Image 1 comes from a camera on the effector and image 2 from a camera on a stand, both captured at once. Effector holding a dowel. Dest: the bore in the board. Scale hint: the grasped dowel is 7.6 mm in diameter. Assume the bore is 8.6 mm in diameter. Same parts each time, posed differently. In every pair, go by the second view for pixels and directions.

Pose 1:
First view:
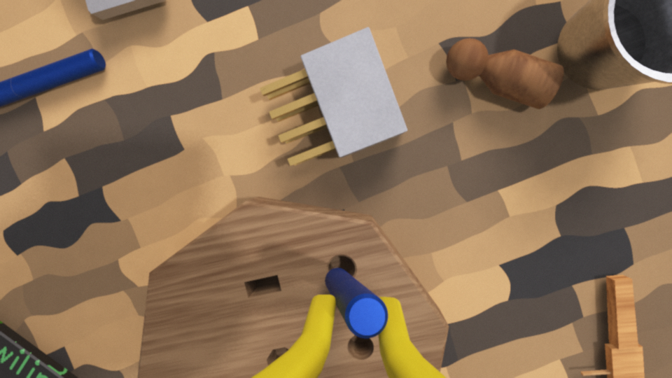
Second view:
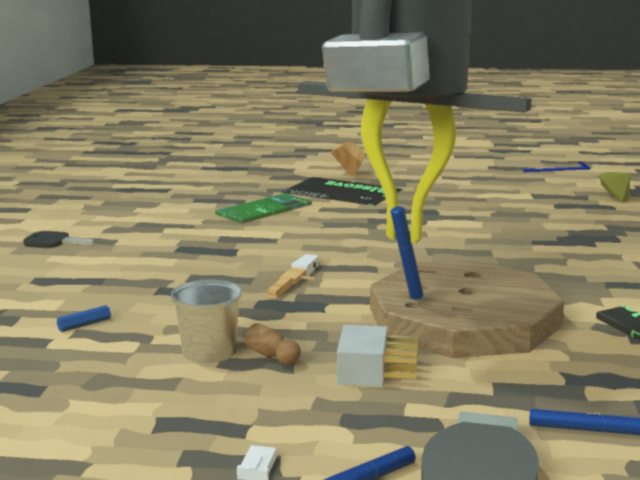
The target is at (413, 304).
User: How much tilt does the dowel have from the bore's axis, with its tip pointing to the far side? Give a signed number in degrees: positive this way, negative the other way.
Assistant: 7

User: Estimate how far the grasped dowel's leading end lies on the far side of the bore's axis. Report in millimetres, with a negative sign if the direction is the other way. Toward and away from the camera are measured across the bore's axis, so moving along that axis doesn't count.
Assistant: 1.6
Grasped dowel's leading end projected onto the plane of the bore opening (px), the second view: (416, 303)
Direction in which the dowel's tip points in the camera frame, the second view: [0.24, 0.89, 0.40]

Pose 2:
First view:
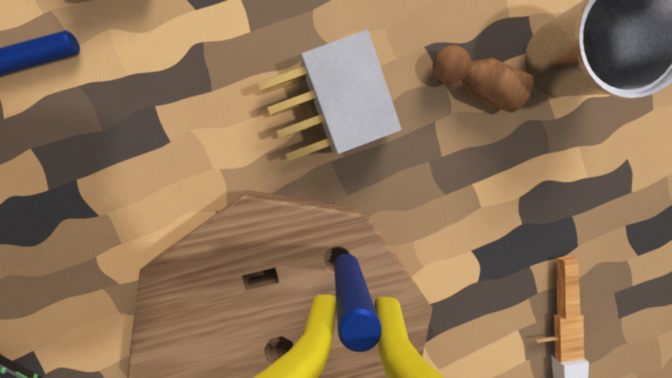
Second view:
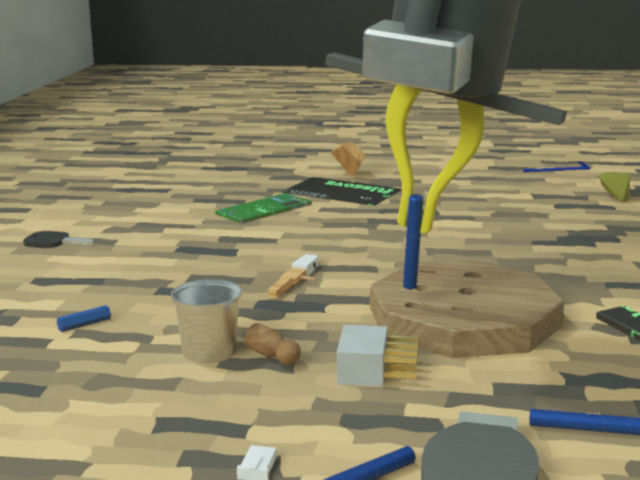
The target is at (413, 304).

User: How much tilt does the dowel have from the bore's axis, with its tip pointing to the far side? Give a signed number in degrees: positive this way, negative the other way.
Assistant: 7

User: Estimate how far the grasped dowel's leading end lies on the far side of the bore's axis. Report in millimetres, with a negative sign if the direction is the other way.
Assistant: -0.8
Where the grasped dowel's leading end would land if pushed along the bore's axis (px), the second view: (409, 305)
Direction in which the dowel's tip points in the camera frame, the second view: [-0.02, 0.90, 0.44]

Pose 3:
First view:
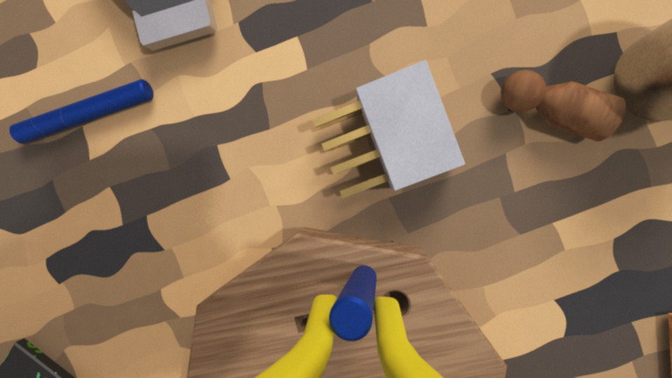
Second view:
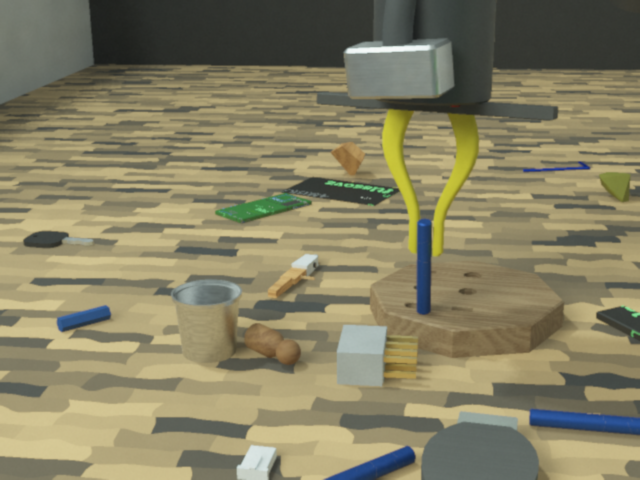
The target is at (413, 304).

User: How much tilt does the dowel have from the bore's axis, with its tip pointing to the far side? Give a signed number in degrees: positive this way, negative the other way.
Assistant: 8

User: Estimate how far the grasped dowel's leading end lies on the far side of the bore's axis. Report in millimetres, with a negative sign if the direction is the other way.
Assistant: -11.7
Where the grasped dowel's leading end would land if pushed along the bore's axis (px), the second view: (423, 313)
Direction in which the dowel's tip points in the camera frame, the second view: [0.04, 0.90, 0.44]

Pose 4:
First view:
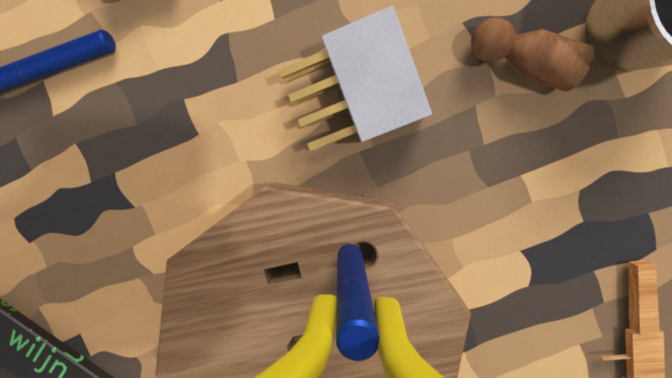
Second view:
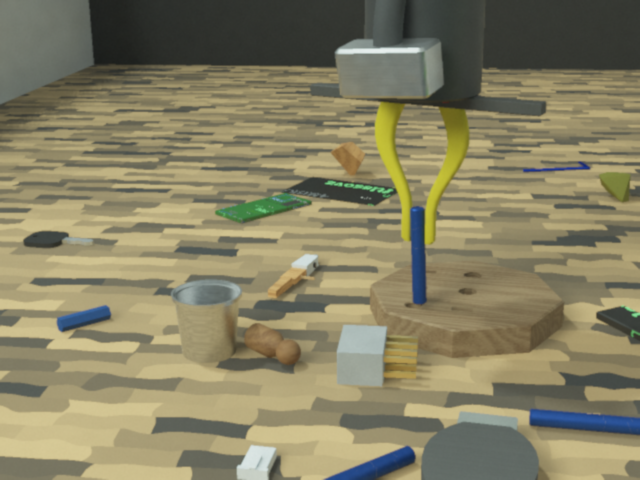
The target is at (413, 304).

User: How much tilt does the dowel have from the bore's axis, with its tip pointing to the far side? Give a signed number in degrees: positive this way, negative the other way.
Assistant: -1

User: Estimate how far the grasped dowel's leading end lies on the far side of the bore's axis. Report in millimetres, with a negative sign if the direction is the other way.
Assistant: -2.4
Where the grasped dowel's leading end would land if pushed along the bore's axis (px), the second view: (419, 306)
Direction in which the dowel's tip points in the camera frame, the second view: [0.05, 0.95, 0.30]

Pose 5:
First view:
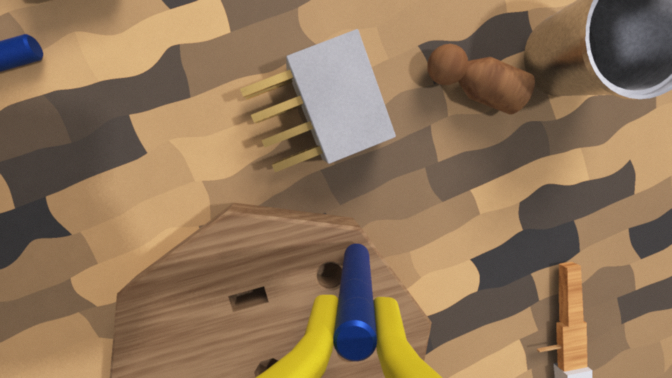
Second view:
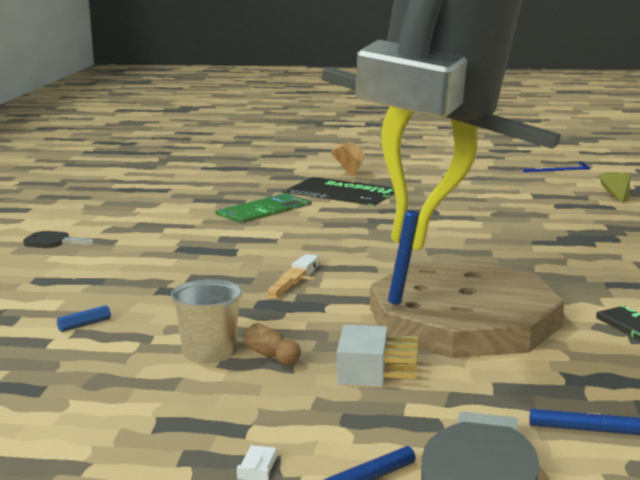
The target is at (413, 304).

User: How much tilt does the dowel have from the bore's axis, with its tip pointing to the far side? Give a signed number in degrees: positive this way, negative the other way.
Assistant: 5

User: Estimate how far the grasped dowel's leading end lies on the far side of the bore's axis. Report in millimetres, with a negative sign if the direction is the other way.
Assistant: -3.9
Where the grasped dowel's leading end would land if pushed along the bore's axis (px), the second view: (394, 307)
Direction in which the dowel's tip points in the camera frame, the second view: [-0.15, 0.90, 0.41]

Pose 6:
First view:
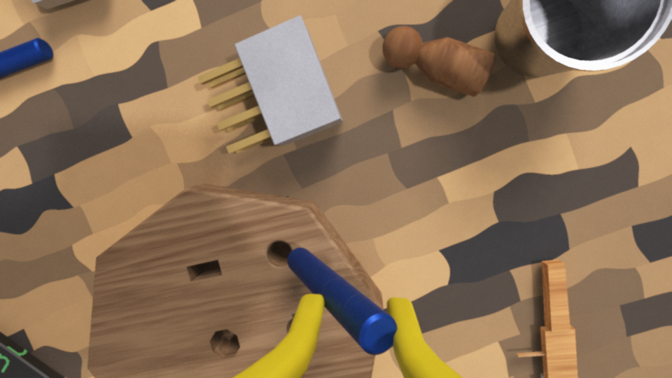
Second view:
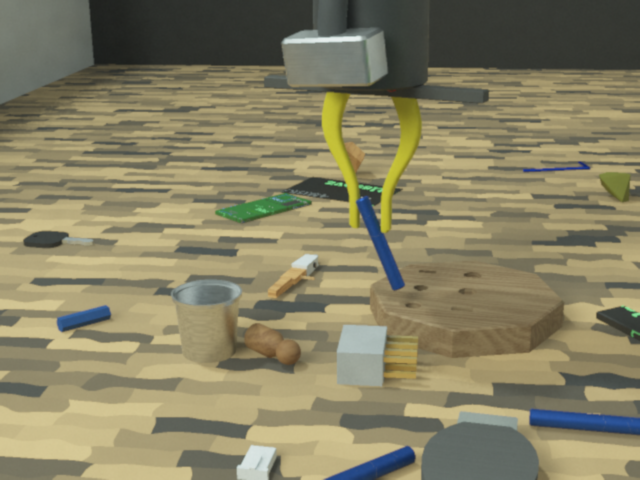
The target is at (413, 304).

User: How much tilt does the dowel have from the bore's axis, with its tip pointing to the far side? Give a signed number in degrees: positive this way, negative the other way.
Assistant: -10

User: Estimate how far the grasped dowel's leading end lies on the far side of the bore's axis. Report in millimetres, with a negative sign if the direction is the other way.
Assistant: 2.2
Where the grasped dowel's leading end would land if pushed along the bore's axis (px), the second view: (398, 302)
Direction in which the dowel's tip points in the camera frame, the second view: [0.39, 0.91, 0.11]
